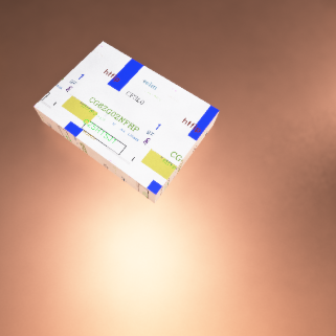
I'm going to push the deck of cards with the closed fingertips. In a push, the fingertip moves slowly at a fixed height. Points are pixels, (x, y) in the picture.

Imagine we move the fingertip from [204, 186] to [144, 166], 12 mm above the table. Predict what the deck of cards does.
It slides, and turns clockwise by about 15° (seen from above).
